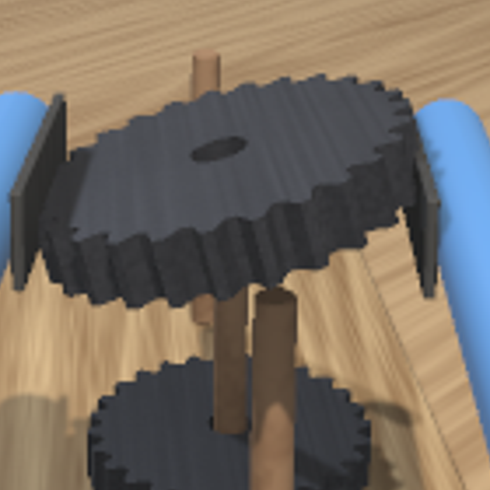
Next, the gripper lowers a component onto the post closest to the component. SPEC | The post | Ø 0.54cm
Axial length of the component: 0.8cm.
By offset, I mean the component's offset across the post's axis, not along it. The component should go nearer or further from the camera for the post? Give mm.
Further, 1.9 mm.

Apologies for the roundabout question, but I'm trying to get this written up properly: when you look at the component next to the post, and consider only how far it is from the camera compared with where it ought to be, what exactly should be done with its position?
Move it farther from the camera

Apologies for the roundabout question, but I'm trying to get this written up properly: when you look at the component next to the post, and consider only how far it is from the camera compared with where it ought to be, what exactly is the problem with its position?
It's too close to the camera

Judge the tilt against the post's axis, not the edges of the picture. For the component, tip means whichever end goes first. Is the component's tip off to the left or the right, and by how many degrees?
The right, 14.9°

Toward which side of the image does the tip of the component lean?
Right

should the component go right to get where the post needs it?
yes

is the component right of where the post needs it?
no

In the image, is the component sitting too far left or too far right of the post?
Left
